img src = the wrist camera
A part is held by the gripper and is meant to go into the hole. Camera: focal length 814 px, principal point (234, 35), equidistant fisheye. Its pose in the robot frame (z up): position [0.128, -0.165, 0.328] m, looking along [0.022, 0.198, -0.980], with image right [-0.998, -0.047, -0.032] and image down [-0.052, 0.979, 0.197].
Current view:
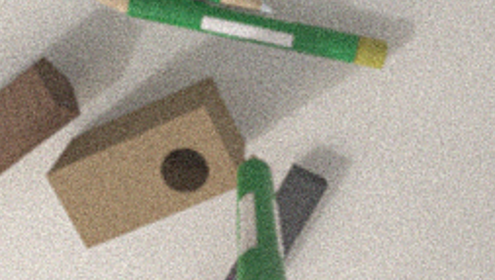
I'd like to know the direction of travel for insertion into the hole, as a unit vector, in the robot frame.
[0.00, 0.00, -1.00]
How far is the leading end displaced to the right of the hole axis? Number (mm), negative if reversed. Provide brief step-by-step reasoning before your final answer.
Leading end at (252, 154), hole at (184, 170)
Gap along the axis ≈ 7.2 mm
Pushed straight in, it lands at (253, 147)
Its miss has a component of 64.1 px to the right
Scale that way ≈ 2.71 px/mm
Offset = 64.1 / 2.71 = 23.7 mm
Answer: 23.7
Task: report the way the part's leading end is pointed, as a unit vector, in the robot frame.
[0.03, 0.01, -1.00]
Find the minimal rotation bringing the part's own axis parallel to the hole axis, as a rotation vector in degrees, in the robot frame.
[-1, 2, 0]
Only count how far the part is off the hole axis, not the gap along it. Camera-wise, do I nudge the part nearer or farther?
farther
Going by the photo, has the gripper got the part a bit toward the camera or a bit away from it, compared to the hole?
A bit toward the camera, 13.0 mm.
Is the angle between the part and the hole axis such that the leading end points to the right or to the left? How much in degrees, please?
Left, 2°
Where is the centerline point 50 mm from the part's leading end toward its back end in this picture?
(256, 208)
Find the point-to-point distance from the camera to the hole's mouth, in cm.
30.4 cm
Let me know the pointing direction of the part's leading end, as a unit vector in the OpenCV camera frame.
[0.00, -0.19, 0.98]
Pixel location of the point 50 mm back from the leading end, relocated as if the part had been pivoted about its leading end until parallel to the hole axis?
(250, 210)
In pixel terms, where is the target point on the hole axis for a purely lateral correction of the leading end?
(183, 177)
